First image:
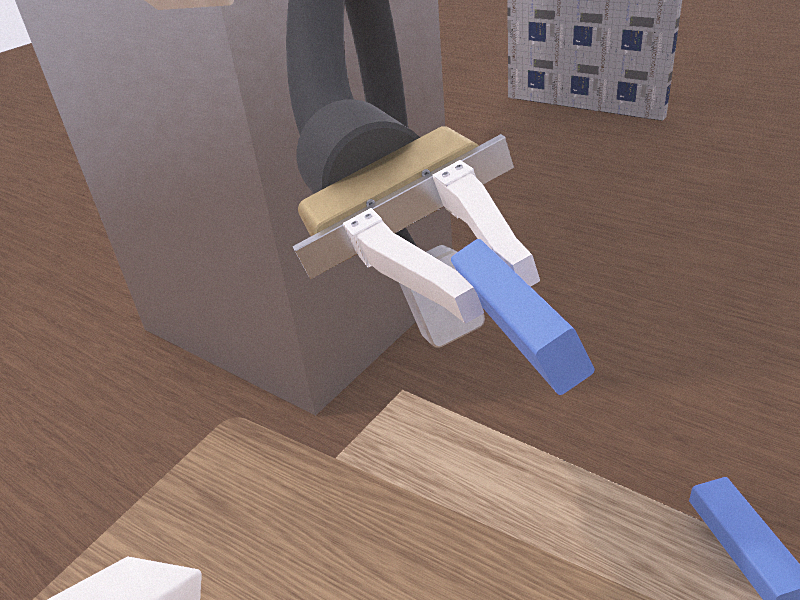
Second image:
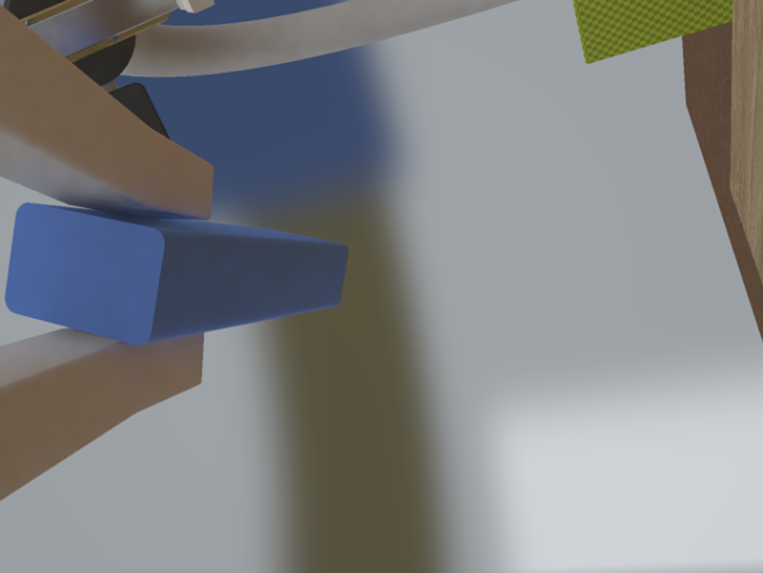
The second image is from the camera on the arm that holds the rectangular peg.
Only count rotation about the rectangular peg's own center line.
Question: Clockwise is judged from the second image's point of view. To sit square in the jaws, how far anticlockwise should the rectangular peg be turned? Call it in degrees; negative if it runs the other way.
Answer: 8.2

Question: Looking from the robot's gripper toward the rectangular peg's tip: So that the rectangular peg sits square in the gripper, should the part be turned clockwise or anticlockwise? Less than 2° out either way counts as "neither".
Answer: anticlockwise

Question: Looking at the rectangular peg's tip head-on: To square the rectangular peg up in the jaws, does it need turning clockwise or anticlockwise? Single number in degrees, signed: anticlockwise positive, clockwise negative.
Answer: -8.2

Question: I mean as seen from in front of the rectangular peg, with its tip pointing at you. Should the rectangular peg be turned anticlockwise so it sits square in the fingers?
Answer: no
